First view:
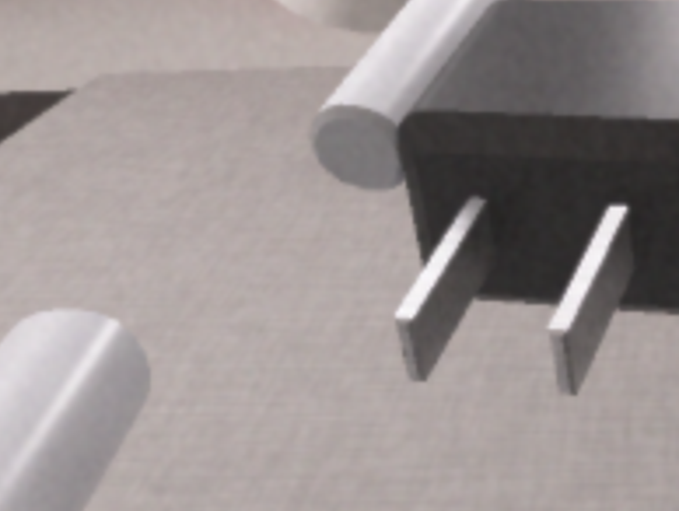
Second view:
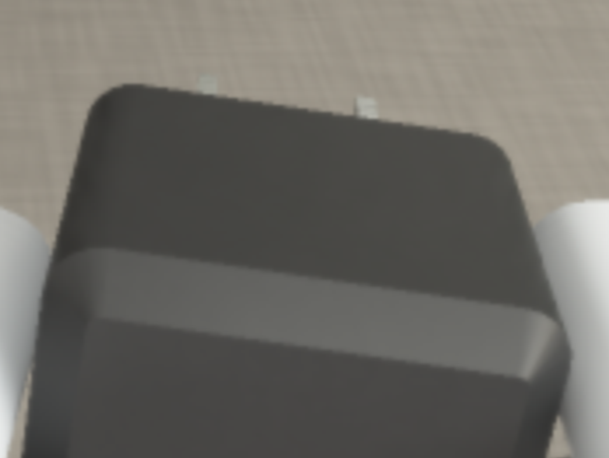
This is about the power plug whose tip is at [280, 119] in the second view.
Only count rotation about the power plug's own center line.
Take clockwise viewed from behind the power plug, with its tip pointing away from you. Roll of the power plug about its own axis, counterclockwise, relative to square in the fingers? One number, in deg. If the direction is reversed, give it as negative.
-10.0
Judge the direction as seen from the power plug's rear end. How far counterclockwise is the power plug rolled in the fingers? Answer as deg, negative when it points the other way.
-10.0
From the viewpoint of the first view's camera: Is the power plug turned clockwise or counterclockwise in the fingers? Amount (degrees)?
counterclockwise, 10.0°
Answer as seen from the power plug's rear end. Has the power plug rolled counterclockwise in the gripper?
no
